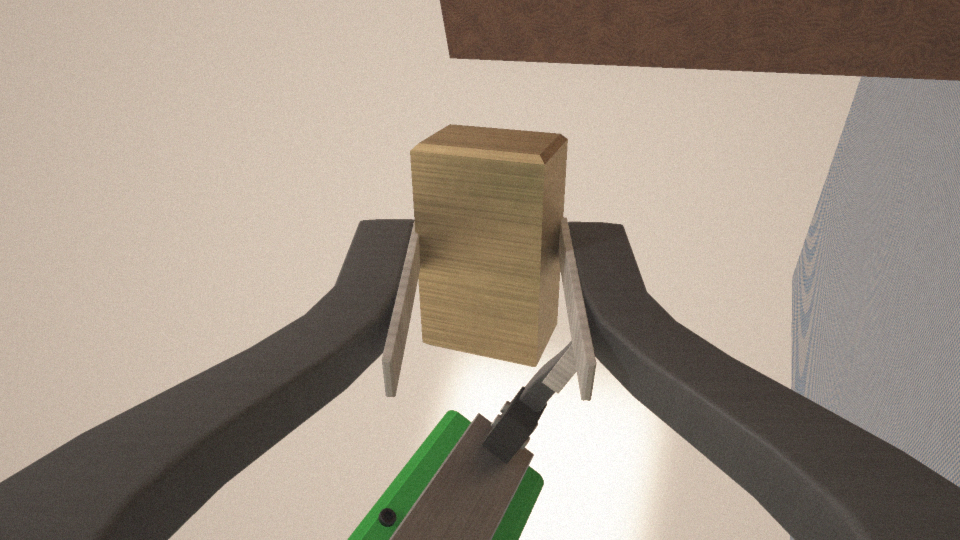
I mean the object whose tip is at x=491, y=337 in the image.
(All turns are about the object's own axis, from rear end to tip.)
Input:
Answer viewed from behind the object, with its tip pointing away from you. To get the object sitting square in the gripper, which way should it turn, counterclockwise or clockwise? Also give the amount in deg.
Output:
19° counterclockwise
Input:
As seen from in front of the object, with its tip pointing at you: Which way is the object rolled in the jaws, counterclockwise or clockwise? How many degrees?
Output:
19° counterclockwise
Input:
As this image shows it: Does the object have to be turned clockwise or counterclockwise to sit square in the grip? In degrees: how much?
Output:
19° counterclockwise
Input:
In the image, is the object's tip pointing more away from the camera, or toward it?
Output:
away
